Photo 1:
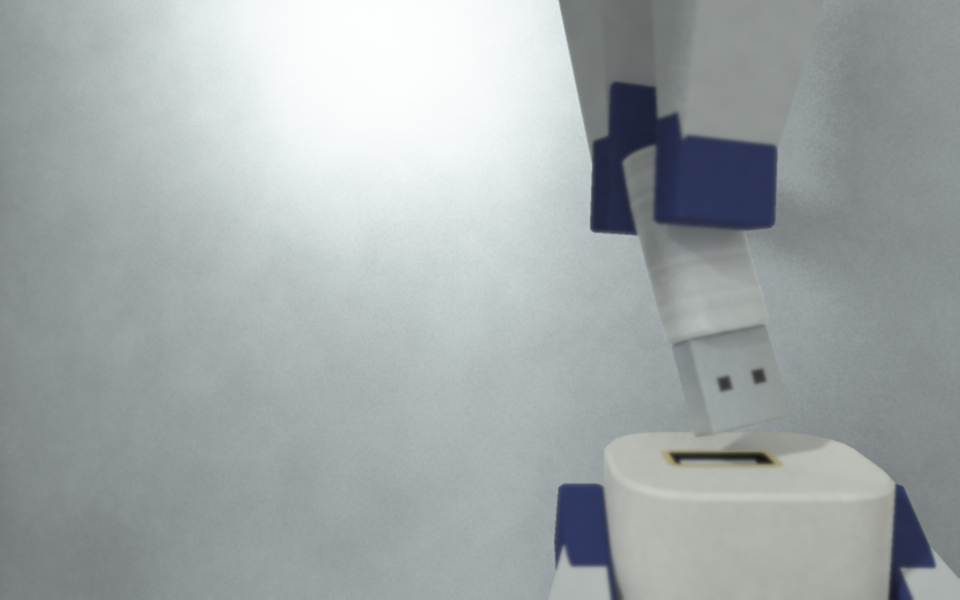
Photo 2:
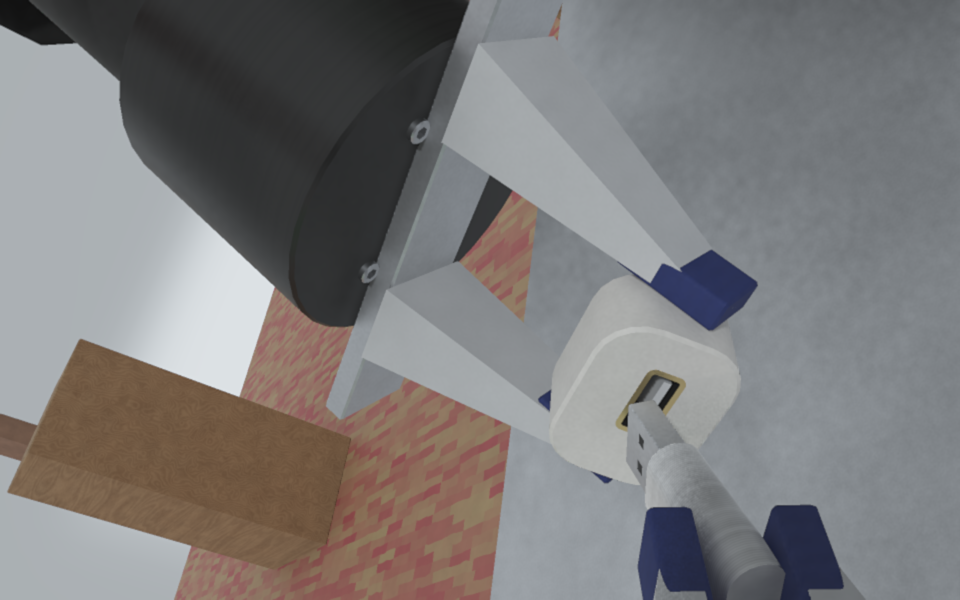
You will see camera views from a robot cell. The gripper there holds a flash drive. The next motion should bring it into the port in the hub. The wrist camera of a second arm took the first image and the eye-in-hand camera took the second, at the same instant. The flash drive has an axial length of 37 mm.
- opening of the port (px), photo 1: (720, 458)
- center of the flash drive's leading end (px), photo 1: (743, 426)
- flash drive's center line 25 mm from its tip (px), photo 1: (692, 238)
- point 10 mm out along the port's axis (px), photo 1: (723, 382)
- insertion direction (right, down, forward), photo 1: [0.00, 0.99, 0.13]
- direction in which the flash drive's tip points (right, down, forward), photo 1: [0.21, 0.96, -0.16]
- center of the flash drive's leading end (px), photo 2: (639, 430)
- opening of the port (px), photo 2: (649, 404)
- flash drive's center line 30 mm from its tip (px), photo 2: (727, 563)
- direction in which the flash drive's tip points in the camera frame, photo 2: [-0.24, -0.46, 0.85]
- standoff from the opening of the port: 4.5 mm
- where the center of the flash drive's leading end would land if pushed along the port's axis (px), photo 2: (638, 412)
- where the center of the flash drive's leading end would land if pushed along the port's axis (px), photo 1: (741, 460)
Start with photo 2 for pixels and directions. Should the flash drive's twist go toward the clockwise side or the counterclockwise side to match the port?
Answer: clockwise
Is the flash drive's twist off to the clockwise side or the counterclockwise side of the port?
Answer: counterclockwise
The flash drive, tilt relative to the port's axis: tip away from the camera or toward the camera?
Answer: away
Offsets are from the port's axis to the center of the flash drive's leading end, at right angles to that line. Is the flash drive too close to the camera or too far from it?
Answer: Too far
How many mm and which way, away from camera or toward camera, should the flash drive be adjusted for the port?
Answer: 1.7 mm toward the camera.
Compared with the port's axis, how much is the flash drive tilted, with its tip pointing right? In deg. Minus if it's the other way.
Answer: -21
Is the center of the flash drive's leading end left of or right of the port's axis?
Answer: left
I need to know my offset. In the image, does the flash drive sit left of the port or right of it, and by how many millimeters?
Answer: Left of it, 2.0 mm
